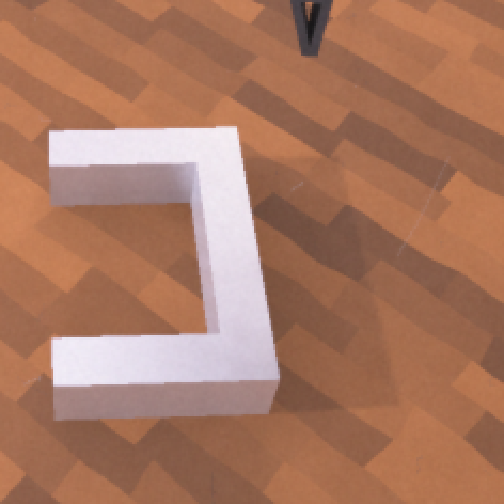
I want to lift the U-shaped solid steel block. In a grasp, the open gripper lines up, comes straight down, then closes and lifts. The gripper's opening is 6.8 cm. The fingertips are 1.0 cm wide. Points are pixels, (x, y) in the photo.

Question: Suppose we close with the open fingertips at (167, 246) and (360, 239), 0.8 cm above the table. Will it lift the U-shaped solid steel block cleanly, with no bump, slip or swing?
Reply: Yes
